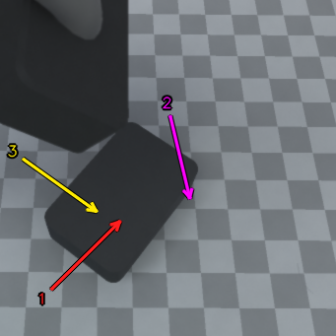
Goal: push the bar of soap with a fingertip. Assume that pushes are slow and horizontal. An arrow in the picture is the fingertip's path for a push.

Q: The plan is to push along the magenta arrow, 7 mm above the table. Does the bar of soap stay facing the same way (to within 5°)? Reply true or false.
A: false
